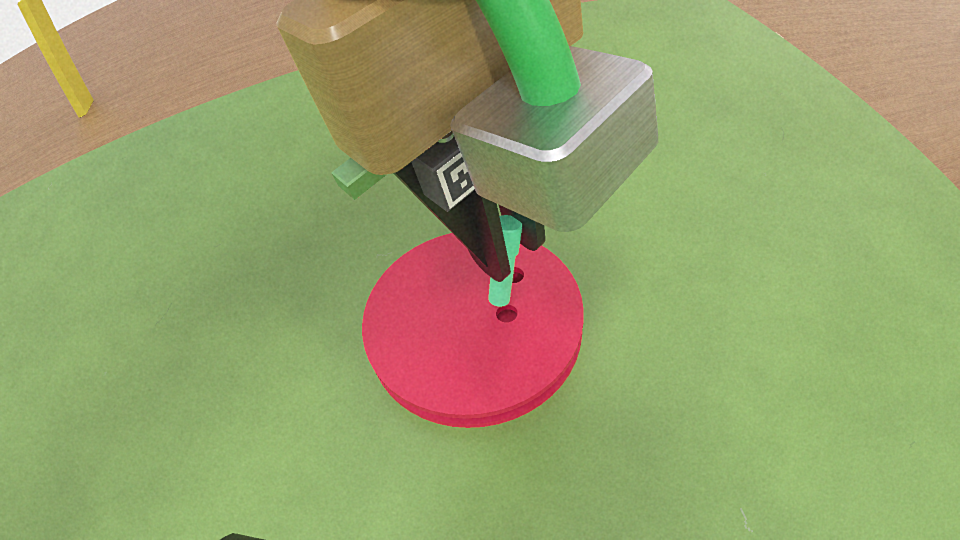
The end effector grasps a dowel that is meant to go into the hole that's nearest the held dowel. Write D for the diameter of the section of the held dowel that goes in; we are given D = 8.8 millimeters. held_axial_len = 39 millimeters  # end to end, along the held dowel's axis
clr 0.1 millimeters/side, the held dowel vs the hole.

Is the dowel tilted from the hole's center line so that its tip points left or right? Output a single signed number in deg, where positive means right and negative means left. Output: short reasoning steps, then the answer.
Tip at (498, 300)
30 mm back along its center line: (505, 242)
If it were straight, that would be at (492, 252)
The difference has a component of 14.1 px right
At about 2.7 px/mm, that's 14.1 / 2.7 = 5.2 mm
Its top leans asin(5.2 / 30) = 10° that way, so its tip points left
Answer: -10
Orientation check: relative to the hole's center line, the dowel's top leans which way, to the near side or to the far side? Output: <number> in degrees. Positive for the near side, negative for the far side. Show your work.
If it were straight, the dowel would be seen about 36° from end-on
It's seen about 47° from end-on
Its top leans 47 - 36 = 11° to the far side, so its tip points to the near side
Answer: -11
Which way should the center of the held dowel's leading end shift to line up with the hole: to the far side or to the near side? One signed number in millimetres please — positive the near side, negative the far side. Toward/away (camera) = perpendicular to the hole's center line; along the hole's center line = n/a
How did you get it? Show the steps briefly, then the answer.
Tip at (498, 300), hole at (506, 313)
Gap along the axis ≈ 5.4 mm
Pushed straight in, it lands at (499, 307)
Its miss has a component of 6.3 px to the far side
Scale that way ≈ 1.96 px/mm
Offset = 6.3 / 1.96 = 3.2 mm
Answer: 3.2
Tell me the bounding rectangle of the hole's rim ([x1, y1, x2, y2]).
[495, 304, 517, 322]
